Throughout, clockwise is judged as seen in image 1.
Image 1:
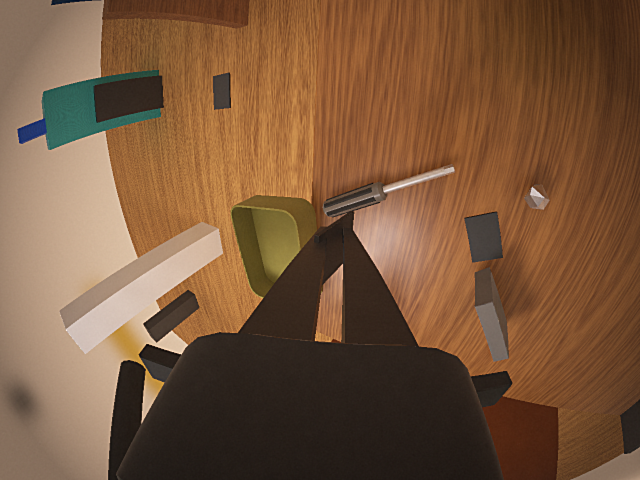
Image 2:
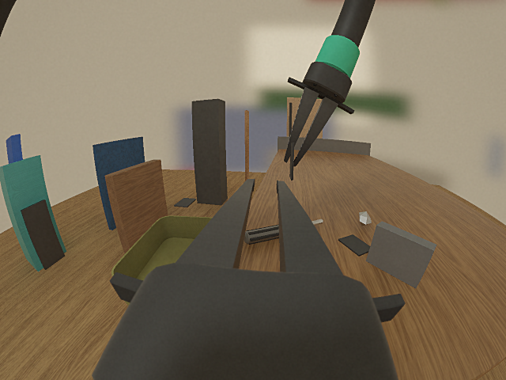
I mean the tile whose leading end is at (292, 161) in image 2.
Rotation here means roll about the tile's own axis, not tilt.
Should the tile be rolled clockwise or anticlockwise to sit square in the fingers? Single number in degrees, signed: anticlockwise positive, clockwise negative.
24
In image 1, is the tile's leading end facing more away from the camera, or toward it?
away
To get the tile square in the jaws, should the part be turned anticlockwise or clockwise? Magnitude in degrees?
anticlockwise, 24 degrees
